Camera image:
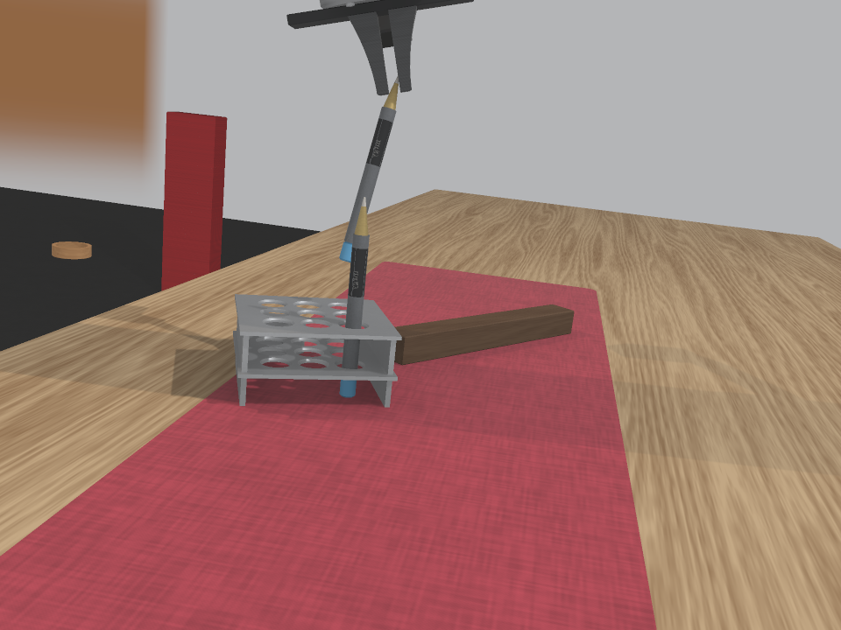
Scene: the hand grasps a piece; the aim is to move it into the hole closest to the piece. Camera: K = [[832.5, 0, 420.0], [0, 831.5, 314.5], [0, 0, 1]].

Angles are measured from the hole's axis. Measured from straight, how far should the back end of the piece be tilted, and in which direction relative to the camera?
9°, toward the camera
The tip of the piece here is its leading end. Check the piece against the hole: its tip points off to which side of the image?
Left
